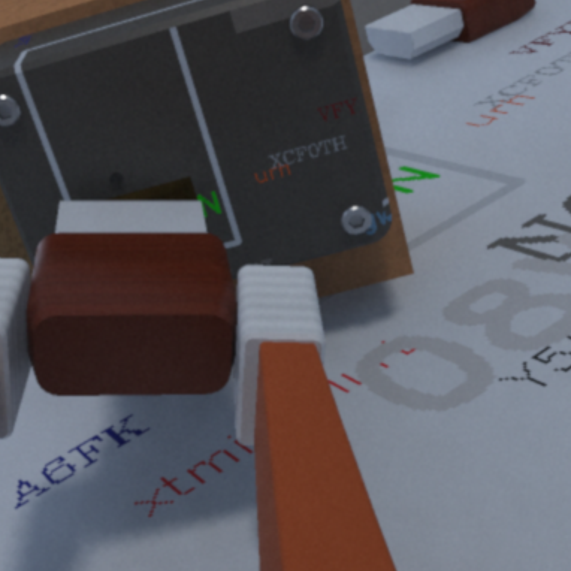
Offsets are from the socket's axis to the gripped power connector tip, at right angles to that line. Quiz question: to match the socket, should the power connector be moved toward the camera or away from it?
Away from it

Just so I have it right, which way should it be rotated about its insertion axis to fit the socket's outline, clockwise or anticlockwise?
Anticlockwise

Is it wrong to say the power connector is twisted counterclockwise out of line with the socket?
Yes

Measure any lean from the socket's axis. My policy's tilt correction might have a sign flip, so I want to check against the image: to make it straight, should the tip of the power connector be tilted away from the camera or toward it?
The tip should be tilted toward the camera.

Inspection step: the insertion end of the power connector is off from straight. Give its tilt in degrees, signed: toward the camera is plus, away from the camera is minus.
-3°

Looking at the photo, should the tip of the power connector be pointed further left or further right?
It should be pointed further right.

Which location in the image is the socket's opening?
(131, 219)

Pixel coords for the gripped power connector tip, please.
(130, 224)

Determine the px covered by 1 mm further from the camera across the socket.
5.9

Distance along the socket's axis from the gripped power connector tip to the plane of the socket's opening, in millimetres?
4 mm

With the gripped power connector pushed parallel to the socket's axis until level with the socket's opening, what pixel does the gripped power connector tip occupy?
(132, 214)
